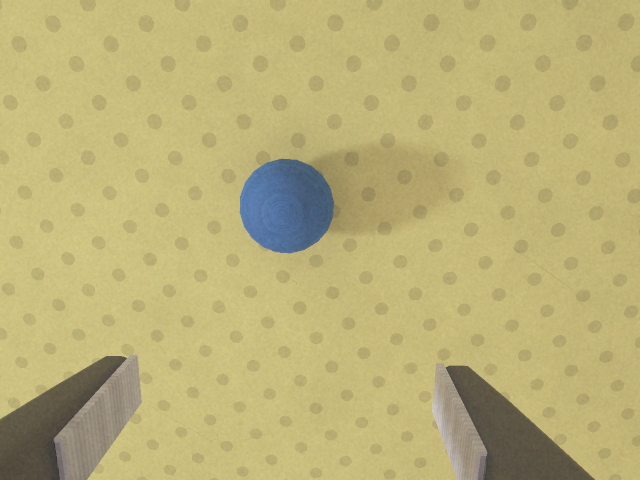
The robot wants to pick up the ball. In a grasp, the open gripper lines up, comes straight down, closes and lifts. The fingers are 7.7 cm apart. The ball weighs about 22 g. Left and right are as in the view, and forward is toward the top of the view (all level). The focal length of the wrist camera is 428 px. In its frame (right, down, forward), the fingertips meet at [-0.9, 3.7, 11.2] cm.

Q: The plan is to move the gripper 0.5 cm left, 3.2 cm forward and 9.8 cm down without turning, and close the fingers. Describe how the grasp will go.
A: It's held firmly, and lifts cleanly.

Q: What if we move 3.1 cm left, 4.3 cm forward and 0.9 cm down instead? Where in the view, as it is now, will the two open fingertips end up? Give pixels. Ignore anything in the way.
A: [24, 212] and [316, 218]
